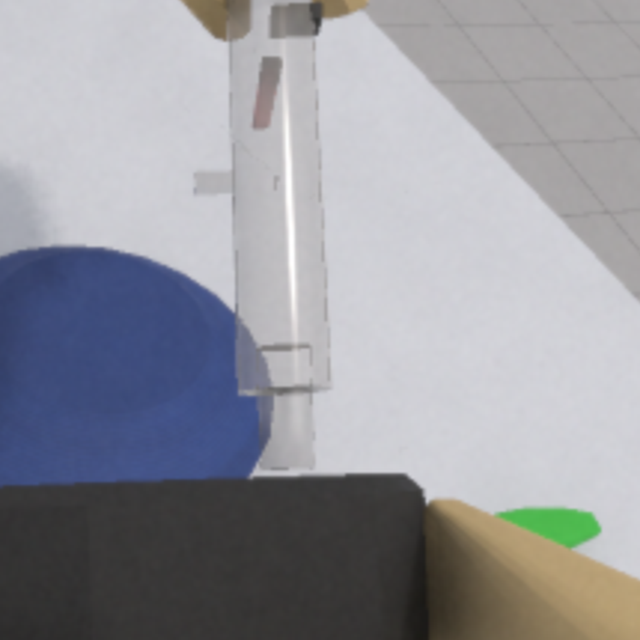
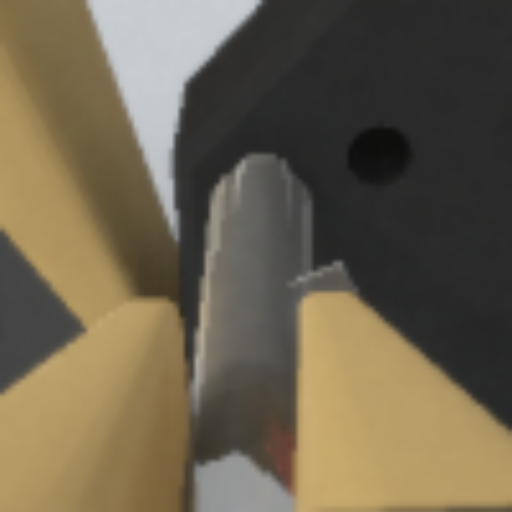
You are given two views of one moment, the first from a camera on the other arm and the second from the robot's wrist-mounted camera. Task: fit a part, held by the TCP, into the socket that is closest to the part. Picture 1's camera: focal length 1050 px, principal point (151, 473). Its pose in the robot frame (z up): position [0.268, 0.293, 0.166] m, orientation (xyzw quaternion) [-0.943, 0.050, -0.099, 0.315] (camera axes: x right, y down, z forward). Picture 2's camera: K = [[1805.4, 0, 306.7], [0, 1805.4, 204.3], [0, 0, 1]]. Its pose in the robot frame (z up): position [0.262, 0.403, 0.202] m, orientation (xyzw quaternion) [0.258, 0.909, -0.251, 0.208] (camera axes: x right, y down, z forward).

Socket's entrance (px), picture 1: (178, 480)
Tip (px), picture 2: (263, 177)
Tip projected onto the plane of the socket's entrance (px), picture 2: (263, 174)
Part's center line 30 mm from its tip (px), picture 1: (270, 35)

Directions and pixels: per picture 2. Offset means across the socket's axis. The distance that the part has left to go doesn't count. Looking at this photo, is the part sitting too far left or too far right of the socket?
It's sitting too far left.
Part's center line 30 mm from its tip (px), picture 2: (250, 405)
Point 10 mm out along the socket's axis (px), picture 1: (173, 340)
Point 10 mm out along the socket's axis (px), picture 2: (386, 218)
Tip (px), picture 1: (287, 469)
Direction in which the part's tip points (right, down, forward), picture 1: [0.04, 1.00, -0.02]
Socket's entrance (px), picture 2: (380, 157)

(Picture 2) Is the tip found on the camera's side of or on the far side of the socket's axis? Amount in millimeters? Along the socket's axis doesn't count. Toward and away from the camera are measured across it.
Far side, 1 mm
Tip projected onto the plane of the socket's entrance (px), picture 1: (288, 476)

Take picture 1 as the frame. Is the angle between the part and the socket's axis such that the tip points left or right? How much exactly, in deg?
0.0 deg
